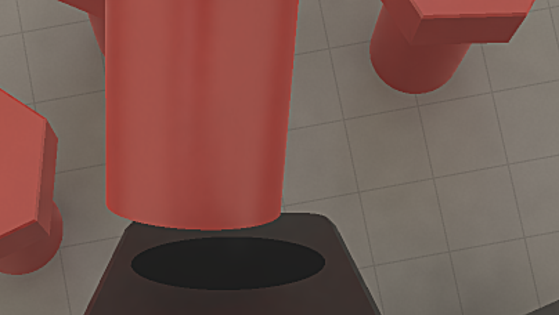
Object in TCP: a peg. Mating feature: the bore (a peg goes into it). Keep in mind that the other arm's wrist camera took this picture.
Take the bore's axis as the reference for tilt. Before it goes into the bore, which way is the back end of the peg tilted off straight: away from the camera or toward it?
The back end is tilted 2° toward the camera.
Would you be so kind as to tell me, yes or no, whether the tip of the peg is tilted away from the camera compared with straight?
Yes
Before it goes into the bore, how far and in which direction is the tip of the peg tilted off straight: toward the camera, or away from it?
2° away from the camera
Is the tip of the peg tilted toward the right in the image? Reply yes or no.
no
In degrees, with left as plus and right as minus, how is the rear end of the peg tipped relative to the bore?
-4°
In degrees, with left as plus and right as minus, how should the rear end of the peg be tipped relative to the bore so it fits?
+4°
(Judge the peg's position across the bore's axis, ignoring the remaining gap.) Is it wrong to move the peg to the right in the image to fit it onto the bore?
No
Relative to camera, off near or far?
Far
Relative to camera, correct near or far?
Near
